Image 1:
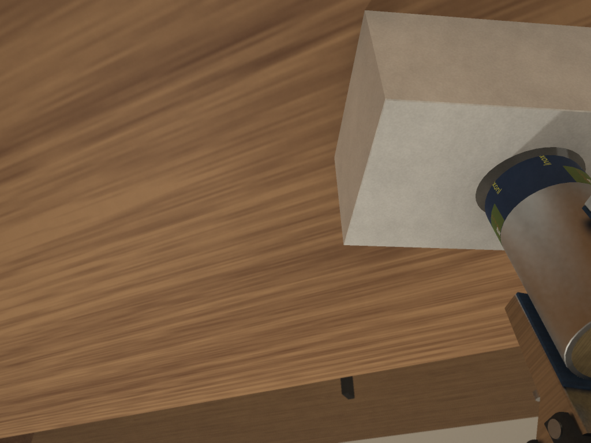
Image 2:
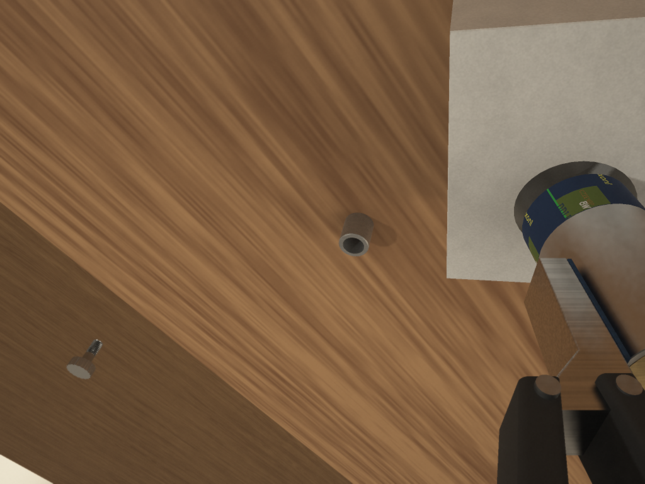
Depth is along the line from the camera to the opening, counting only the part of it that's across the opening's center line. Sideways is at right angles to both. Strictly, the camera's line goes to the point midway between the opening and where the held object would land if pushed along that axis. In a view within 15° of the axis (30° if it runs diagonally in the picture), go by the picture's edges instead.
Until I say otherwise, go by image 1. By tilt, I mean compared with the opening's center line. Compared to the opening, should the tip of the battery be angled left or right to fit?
Right.
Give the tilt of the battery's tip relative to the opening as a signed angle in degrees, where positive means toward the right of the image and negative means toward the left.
-6.6°
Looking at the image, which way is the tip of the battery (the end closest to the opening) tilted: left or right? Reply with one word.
left
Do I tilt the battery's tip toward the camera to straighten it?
Yes.
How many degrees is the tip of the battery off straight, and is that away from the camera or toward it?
11.7°, away from the camera
